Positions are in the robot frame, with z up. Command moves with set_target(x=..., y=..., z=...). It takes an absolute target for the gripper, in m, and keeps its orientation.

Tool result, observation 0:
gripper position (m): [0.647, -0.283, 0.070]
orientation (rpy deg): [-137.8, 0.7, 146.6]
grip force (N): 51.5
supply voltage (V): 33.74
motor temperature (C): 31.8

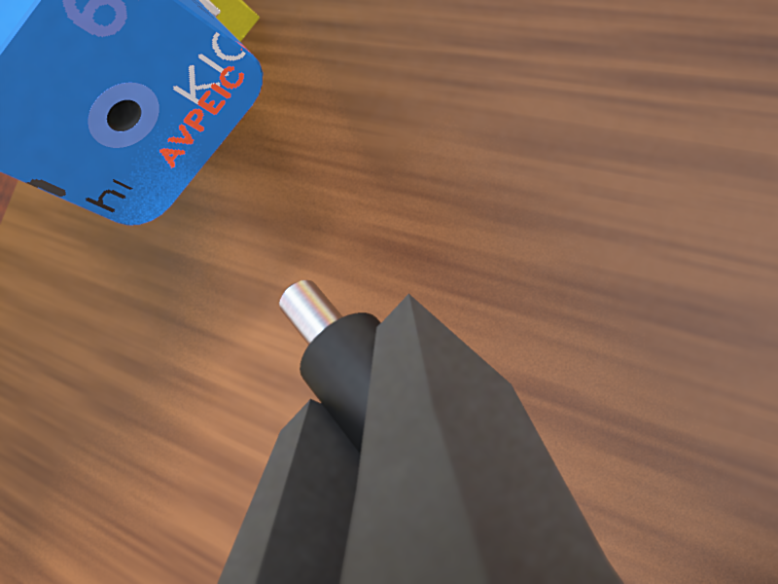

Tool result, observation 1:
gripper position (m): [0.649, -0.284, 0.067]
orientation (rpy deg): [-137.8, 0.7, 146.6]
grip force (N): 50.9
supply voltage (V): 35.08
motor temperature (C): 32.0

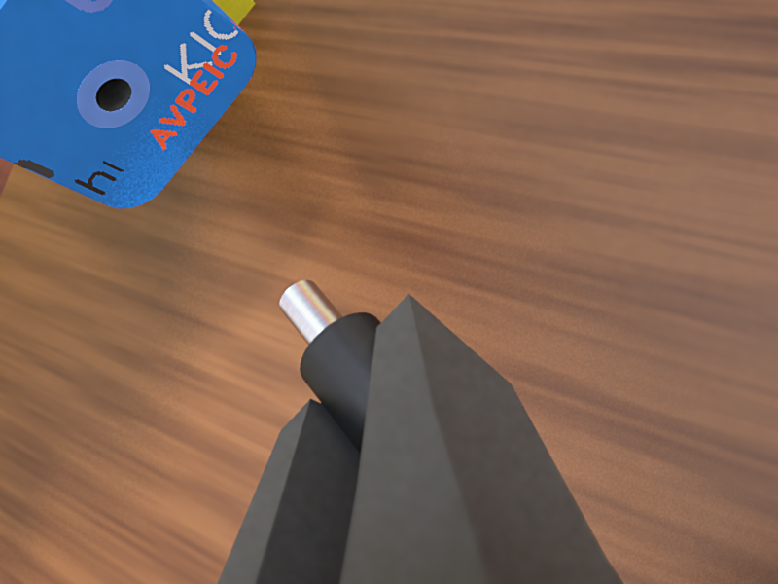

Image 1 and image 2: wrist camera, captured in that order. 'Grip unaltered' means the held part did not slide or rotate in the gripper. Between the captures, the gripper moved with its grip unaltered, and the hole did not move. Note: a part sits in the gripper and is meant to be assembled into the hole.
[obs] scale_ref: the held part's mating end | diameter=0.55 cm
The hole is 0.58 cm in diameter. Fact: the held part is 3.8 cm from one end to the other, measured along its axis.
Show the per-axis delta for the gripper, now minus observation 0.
[0.002, -0.001, -0.003]
